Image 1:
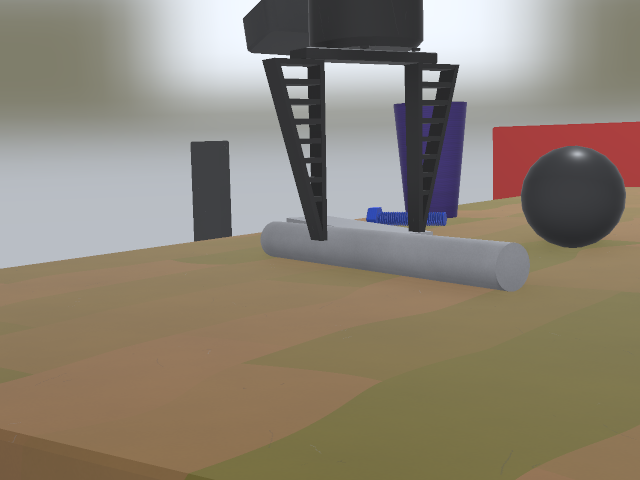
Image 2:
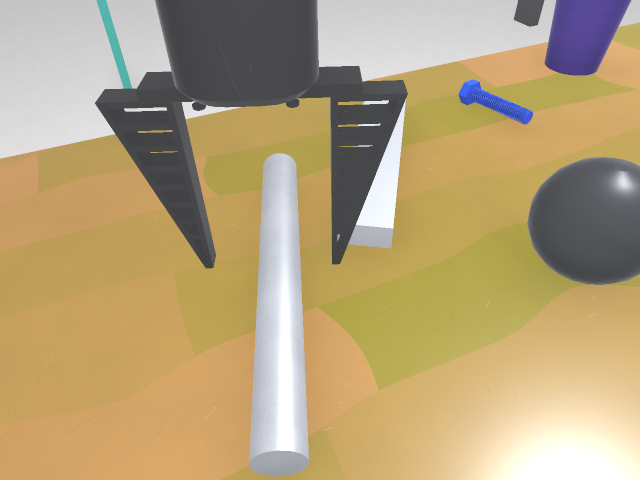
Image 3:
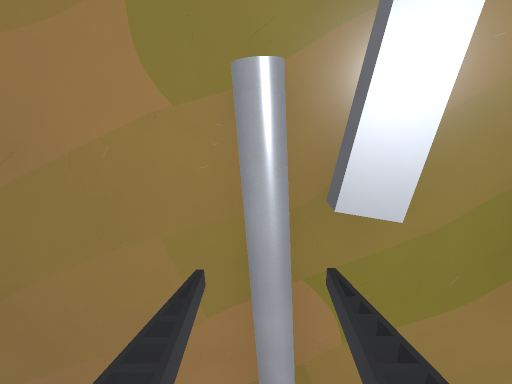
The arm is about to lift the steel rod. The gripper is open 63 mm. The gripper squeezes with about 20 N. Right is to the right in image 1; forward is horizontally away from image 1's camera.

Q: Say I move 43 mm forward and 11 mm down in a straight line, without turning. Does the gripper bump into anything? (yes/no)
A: yes
